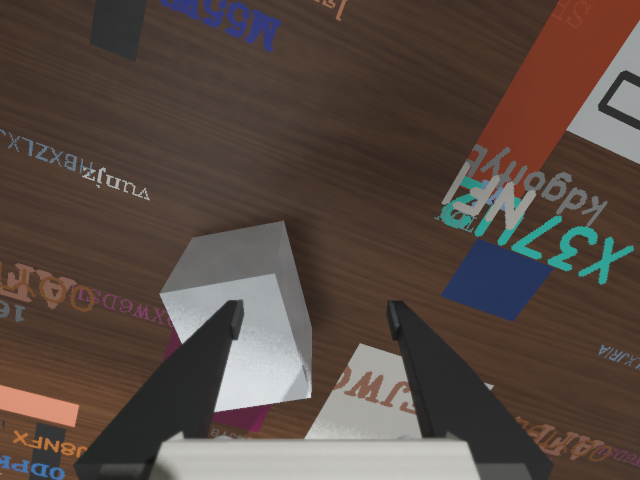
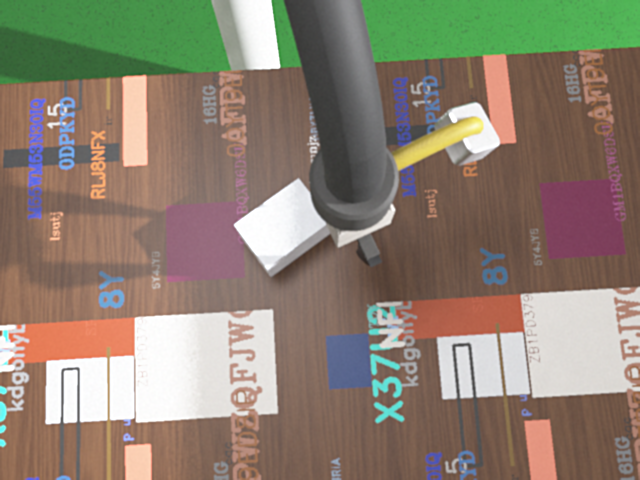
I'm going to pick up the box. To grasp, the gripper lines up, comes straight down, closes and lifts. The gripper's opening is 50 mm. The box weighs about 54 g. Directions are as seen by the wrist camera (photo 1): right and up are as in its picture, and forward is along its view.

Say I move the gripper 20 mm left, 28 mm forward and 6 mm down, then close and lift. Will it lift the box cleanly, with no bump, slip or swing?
No.

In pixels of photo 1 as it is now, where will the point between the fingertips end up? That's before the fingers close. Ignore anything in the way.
[268, 309]

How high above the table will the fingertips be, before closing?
65 mm

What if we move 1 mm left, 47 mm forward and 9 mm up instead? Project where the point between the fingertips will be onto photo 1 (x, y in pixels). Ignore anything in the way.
[315, 270]

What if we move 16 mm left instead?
[270, 306]

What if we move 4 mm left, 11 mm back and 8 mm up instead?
[301, 288]

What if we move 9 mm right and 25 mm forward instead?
[338, 296]

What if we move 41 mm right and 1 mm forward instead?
[433, 306]

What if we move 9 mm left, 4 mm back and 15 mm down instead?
[289, 353]

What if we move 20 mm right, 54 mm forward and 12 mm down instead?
[359, 313]
